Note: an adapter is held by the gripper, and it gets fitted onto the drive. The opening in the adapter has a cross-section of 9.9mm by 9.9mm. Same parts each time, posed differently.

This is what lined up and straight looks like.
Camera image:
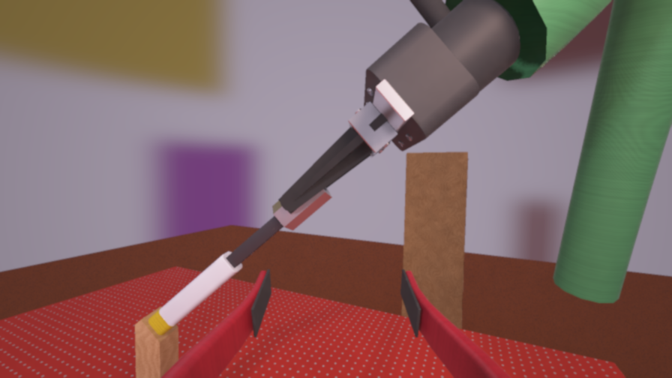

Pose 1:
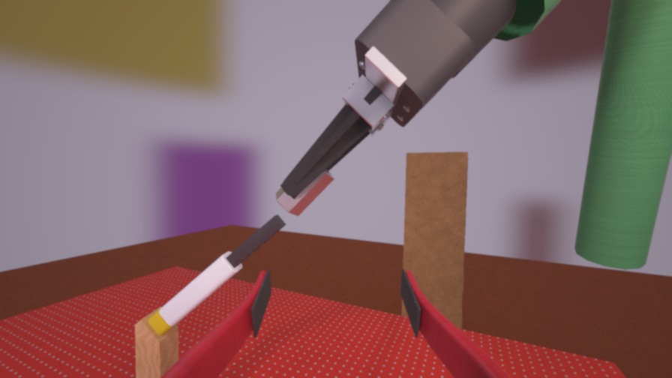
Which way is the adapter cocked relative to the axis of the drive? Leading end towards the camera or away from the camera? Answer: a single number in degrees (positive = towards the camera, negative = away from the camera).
-2
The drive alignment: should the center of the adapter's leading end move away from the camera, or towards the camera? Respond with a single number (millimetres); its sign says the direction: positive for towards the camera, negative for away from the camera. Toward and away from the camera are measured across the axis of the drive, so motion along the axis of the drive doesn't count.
-0.1
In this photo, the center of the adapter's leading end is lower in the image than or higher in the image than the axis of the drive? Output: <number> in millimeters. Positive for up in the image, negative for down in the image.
+5.1
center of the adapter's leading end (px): (286, 205)

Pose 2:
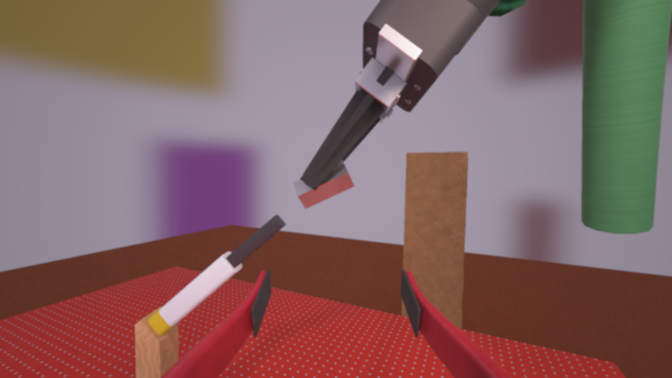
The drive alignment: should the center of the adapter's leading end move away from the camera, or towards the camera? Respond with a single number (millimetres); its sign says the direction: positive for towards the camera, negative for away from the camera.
+1.1
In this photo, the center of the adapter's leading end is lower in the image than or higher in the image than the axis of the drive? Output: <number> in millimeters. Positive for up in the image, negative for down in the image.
+3.5
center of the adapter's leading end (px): (301, 195)

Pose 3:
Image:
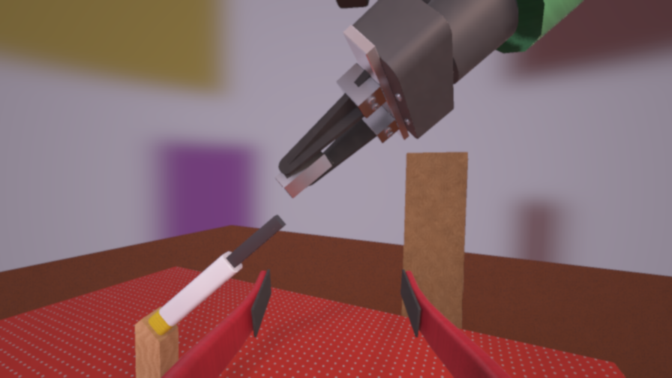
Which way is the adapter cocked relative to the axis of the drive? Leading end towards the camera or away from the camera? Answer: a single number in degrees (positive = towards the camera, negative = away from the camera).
+14
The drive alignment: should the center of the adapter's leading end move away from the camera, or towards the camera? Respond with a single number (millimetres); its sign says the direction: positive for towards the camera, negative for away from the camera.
+7.4
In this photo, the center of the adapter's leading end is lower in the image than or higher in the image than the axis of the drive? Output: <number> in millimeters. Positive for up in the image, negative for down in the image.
+15.3
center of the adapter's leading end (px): (283, 188)

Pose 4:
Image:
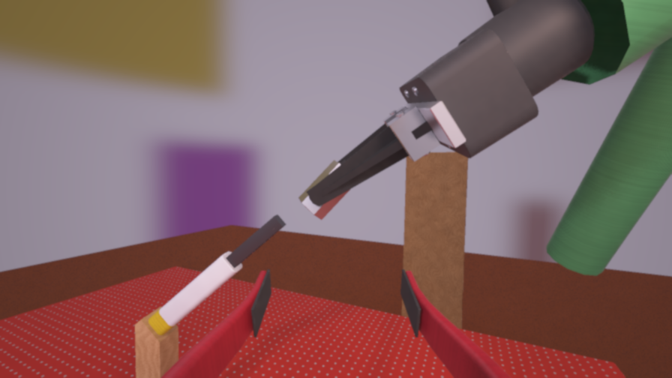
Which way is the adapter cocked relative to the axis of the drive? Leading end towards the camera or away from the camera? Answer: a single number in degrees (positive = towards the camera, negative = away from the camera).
+6
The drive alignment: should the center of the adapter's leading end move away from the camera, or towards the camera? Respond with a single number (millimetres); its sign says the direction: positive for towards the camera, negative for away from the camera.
+0.2
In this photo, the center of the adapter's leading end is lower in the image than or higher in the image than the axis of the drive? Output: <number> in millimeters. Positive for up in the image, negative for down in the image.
-7.3
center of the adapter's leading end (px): (309, 209)

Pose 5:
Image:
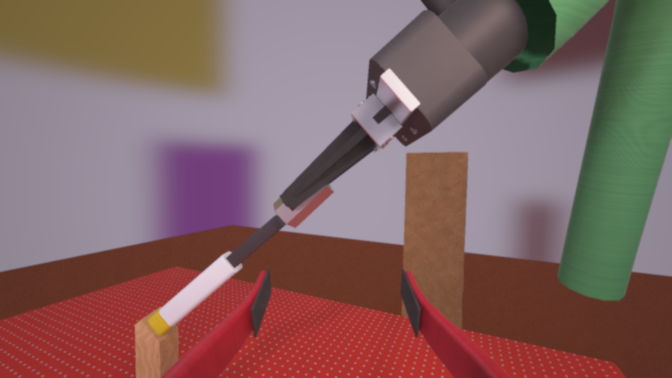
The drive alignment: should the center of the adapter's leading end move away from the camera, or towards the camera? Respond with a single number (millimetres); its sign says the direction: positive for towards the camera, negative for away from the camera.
-4.9
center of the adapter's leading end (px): (284, 216)

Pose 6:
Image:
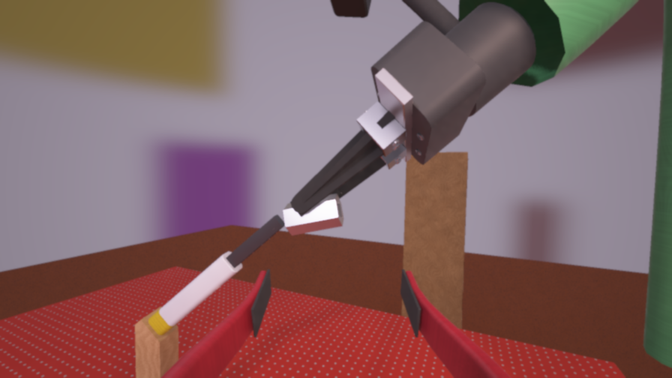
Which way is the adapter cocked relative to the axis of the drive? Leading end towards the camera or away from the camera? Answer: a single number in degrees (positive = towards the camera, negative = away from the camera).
-8
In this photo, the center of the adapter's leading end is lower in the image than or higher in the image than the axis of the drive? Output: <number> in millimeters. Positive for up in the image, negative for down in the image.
-3.6
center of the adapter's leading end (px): (289, 219)

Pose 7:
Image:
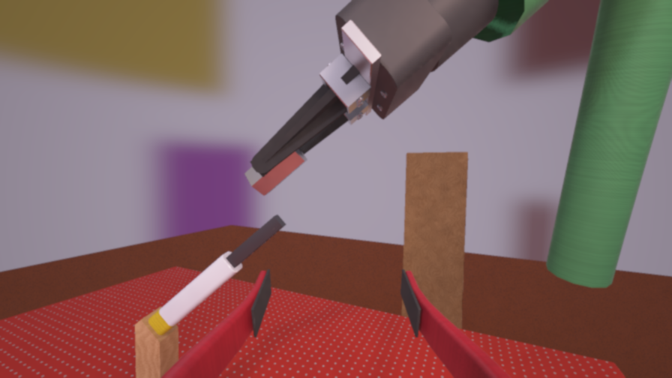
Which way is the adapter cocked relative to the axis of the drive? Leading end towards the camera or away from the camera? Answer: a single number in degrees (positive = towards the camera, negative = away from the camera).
-4
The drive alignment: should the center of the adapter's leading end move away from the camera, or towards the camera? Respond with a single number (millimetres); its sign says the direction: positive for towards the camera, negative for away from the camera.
-1.1
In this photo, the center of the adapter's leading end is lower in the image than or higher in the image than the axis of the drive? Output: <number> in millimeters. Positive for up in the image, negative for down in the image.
+29.1
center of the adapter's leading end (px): (257, 183)
